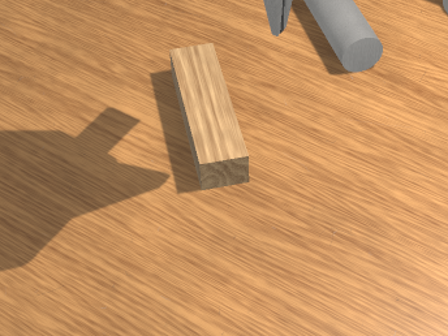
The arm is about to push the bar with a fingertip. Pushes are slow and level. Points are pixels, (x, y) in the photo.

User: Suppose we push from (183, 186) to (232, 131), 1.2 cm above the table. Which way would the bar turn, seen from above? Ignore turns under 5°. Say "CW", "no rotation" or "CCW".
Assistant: CCW
